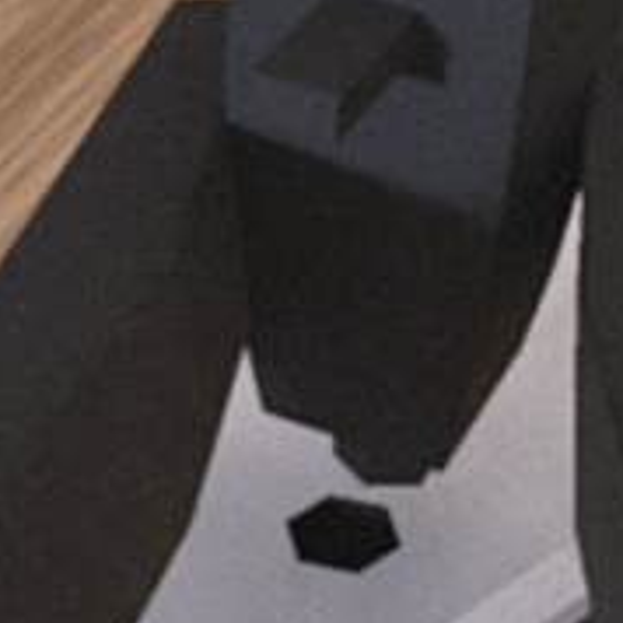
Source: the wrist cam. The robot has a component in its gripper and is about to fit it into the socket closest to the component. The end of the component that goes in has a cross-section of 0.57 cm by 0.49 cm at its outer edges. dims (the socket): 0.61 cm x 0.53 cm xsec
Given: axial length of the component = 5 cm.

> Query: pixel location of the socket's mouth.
(343, 533)

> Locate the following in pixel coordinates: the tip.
(388, 454)

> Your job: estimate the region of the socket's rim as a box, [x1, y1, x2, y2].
[286, 495, 401, 573]

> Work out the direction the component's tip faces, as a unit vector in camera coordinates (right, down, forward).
[-0.17, 0.81, 0.56]

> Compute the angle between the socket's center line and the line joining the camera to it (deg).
48

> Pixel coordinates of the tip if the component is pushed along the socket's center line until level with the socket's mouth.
(384, 507)

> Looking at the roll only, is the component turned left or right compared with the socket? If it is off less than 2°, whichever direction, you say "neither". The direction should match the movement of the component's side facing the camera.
Right

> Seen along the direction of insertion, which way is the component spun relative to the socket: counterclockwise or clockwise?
It's spun counterclockwise.

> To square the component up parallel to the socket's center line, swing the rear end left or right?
Left

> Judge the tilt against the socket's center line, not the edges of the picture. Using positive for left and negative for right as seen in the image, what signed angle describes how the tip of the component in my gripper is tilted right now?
2°

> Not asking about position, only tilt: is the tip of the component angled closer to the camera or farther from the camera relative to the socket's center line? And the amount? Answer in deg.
2° farther

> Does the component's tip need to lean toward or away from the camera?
It needs to lean toward the camera.

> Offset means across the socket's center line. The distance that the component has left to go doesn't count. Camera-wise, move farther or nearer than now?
Nearer

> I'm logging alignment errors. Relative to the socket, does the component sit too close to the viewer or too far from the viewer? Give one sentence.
It sits too far from the viewer.

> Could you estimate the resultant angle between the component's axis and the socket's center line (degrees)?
2
